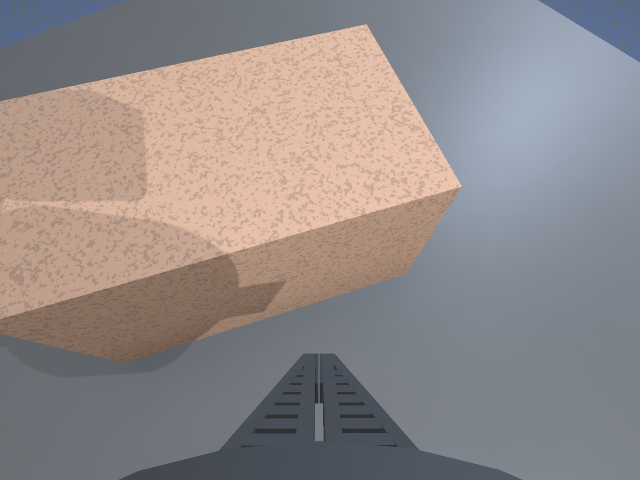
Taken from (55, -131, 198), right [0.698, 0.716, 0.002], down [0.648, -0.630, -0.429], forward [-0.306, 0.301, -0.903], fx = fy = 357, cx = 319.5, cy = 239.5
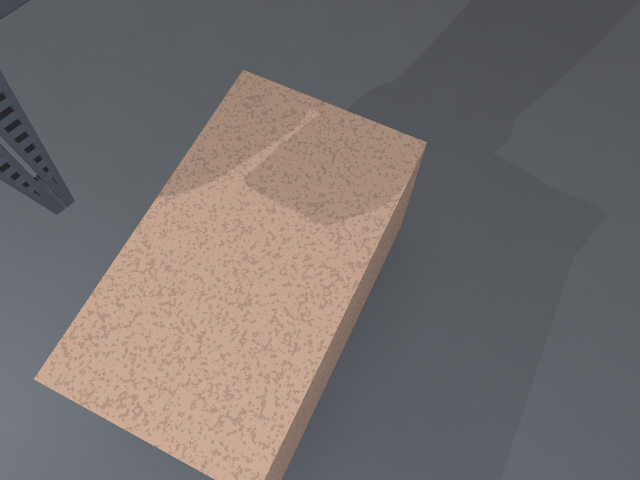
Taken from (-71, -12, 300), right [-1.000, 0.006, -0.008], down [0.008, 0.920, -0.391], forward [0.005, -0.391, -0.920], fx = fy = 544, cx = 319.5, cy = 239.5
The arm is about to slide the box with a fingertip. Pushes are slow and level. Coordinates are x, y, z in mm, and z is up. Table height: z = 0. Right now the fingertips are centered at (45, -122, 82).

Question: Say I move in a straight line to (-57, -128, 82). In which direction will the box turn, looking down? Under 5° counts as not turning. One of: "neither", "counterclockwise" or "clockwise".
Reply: clockwise
